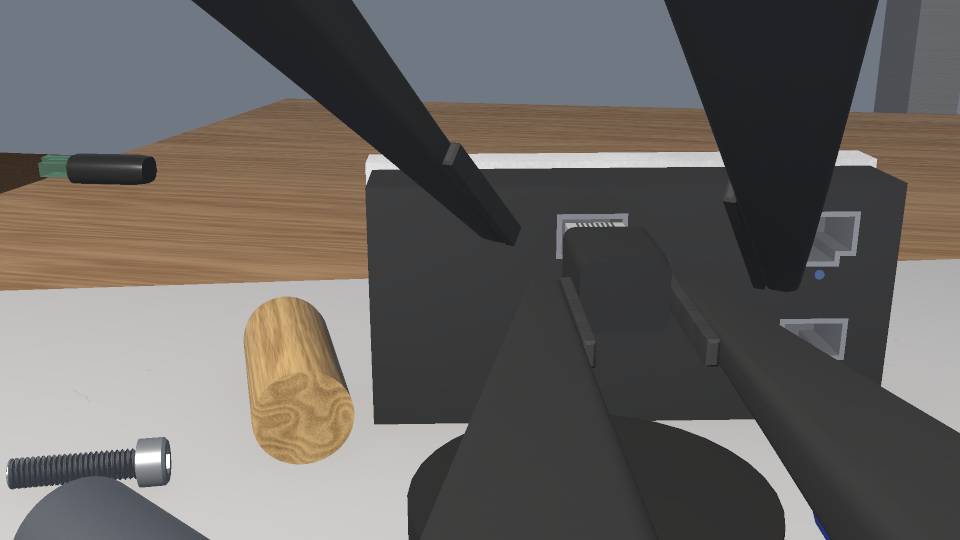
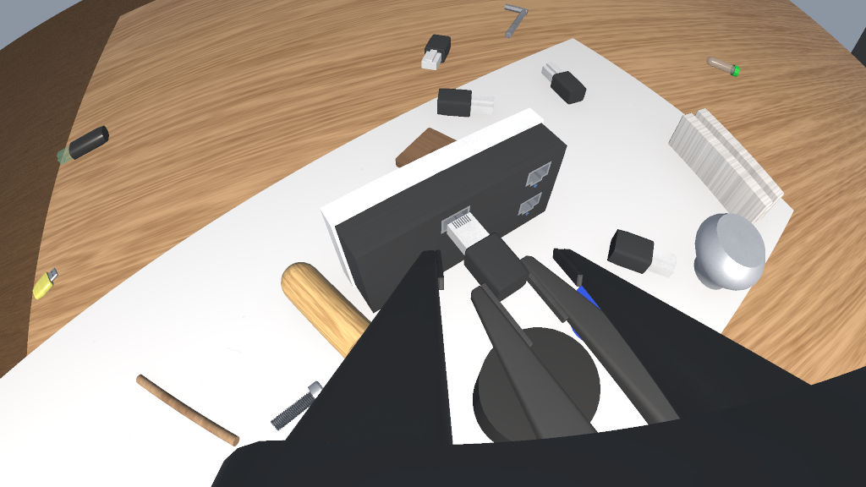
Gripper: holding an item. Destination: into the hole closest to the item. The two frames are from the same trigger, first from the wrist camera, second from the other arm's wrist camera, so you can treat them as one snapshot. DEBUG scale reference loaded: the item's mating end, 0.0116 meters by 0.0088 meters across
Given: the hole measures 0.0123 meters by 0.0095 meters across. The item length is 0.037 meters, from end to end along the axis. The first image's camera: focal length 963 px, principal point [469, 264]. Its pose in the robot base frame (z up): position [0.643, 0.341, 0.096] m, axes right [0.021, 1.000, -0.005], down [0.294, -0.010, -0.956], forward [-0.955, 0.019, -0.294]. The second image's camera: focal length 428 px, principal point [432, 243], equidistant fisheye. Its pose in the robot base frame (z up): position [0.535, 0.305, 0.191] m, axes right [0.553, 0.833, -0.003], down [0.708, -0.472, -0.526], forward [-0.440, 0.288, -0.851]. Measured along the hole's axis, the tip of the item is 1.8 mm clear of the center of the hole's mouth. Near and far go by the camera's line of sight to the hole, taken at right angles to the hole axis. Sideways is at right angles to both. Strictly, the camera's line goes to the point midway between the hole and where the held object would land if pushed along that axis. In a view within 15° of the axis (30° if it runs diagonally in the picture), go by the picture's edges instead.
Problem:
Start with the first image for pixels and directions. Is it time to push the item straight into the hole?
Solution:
Yes. It's lined up and straight, so guide it straight in.
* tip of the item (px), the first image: [593, 238]
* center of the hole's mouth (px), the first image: [591, 236]
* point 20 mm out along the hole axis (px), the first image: [607, 265]
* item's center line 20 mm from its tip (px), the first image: [608, 267]
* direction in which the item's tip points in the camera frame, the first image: [-0.02, -0.29, 0.96]
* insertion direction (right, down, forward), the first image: [-0.02, -0.29, 0.96]
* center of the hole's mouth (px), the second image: [455, 219]
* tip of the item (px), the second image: [458, 222]
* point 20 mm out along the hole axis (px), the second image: [484, 253]
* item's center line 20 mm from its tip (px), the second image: [486, 256]
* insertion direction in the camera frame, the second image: [-0.55, -0.71, 0.44]
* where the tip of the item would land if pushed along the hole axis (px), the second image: [455, 219]
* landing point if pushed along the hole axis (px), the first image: [591, 235]
